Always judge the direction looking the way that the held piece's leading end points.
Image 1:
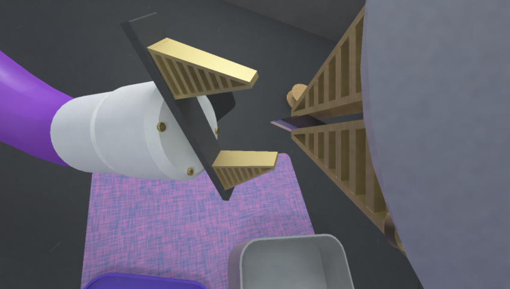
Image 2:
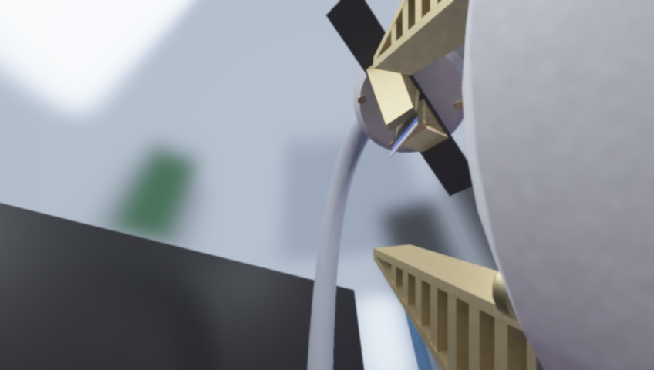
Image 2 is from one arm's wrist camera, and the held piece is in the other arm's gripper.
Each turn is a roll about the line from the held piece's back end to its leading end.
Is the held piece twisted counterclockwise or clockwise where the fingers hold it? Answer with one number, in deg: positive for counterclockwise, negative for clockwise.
-20

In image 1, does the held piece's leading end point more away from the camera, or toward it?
away

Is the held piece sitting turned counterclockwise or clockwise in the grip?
clockwise
